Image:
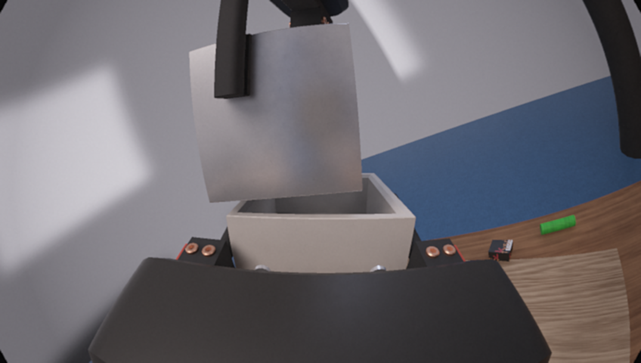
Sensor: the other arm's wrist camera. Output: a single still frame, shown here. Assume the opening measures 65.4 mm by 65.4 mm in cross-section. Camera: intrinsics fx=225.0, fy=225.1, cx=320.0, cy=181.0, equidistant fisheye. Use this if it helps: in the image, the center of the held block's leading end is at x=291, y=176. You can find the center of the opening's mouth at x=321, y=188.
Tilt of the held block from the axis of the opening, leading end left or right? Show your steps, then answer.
Leading end at x=291, y=176
50 mm back along its center line: x=279, y=71
If it were straight, that would be at x=290, y=70
The difference has a component of 10.5 px left
At about 2.17 px/mm, that's 10.5 / 2.17 = 4.8 mm
Its back end leans asin(4.8 / 50) = 6° that way, so its leading end points right
Answer: Right
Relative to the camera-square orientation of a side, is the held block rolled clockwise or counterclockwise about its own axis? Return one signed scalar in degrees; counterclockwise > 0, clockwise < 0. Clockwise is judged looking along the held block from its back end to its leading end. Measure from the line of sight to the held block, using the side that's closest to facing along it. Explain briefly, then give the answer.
Across its leading end, its midline runs from x=235, y=181 to x=351, y=171
Square to the camera, that would run from x=232, y=184 to x=349, y=169
So it's rolled about 9° clockwise
Answer: -9
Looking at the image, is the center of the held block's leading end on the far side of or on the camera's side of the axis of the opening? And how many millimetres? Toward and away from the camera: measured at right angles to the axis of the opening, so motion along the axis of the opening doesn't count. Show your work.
Leading end at x=291, y=176, opening at x=321, y=188
Gap along the axis ≈ 9.7 mm
Pushed straight in, it lands at x=291, y=195
Its miss has a component of 6.8 px towards the camera
Scale that way ≈ 0.6 px/mm
Offset = 6.8 / 0.6 = 11.3 mm
Answer: Camera's side, 11.3 mm
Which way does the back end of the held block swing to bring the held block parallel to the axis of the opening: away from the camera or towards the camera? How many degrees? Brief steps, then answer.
Leading end at x=291, y=176
50 mm back along its center line: x=279, y=71
If it were straight, that would be at x=290, y=70
The difference has a component of 0.3 px towards the camera
At about 0.51 px/mm, that's 0.3 / 0.51 = 0.6 mm
Its back end leans asin(0.6 / 50) = 1° that way, so its leading end points away from the camera
Answer: Away, 1 deg
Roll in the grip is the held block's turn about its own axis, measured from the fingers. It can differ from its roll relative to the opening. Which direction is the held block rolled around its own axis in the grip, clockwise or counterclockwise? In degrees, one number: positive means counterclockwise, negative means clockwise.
16
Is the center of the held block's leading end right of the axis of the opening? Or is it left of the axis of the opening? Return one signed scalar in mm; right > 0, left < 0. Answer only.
-15.1
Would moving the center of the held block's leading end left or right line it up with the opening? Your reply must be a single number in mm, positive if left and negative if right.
-15.1
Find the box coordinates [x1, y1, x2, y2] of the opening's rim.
[242, 174, 399, 211]
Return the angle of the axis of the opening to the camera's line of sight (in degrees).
73 deg
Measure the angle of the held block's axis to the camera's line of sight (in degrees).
76 deg
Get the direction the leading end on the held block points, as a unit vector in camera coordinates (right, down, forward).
[0.09, 0.96, 0.28]
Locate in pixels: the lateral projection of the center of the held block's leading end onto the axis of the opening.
x=321, y=171
